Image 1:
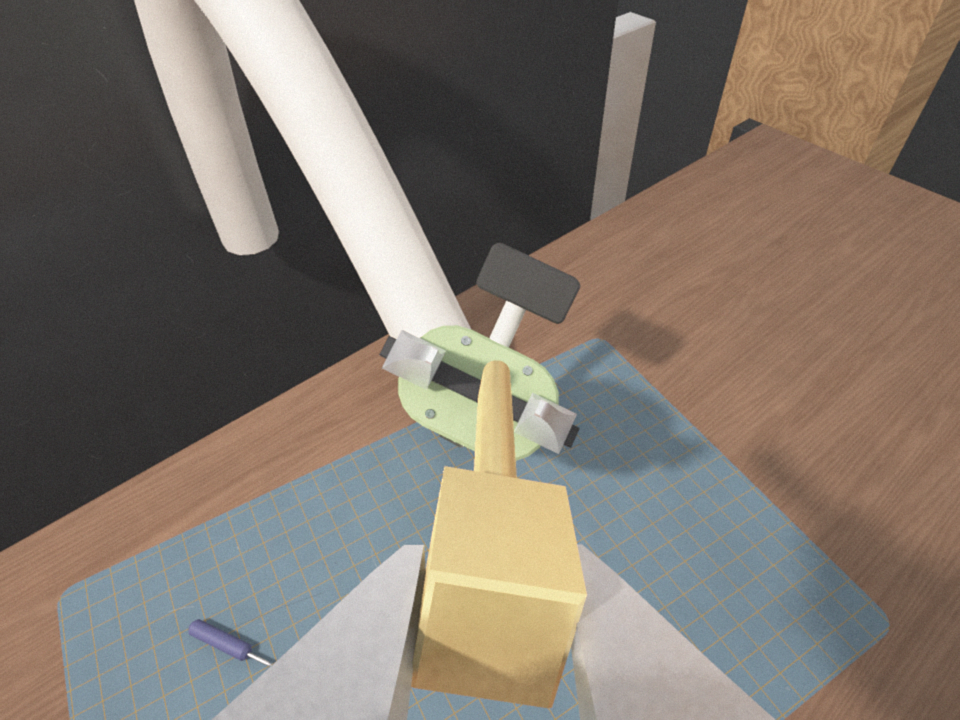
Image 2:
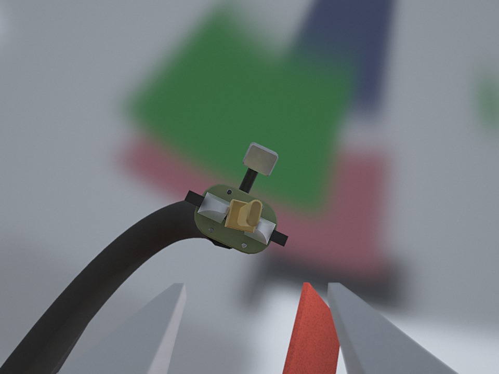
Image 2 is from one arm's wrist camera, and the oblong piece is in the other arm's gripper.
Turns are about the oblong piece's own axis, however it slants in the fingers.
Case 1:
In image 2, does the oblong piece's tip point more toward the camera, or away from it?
toward
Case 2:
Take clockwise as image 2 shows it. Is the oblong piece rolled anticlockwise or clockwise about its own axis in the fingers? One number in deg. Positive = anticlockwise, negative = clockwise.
+11
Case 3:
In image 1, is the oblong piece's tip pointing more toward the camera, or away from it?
away
